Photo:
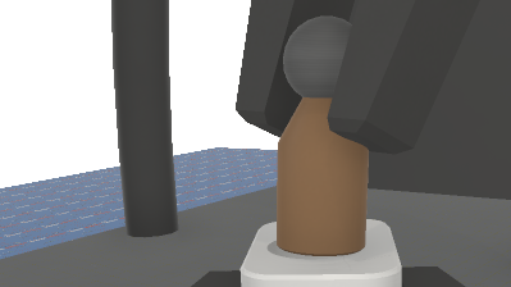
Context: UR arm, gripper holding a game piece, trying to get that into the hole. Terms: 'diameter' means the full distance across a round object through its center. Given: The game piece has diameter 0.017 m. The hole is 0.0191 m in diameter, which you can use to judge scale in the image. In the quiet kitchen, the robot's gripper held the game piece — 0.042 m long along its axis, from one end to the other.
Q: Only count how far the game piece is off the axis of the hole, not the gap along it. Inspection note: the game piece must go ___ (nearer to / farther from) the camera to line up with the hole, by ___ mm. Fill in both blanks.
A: Farther from, 2.8 mm
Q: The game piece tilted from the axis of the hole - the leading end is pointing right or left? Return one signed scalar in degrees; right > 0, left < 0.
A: -3
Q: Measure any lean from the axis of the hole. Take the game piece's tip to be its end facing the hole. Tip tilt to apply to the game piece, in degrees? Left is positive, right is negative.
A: -3°
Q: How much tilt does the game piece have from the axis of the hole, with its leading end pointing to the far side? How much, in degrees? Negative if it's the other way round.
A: -2
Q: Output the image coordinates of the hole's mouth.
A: [315, 245]
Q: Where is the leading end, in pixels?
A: [320, 246]
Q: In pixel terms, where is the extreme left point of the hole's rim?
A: [267, 247]
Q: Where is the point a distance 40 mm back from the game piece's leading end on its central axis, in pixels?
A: [325, 28]
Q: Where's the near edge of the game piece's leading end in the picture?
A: [320, 256]
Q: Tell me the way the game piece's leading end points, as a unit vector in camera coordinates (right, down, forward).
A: [0.01, 0.97, 0.23]
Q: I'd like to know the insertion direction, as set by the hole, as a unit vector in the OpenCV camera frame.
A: [0.06, 0.96, 0.26]
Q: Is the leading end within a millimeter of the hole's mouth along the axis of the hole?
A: Yes
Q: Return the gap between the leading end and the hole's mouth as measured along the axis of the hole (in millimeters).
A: 0.6 mm
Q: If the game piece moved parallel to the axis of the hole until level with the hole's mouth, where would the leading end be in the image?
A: [320, 249]
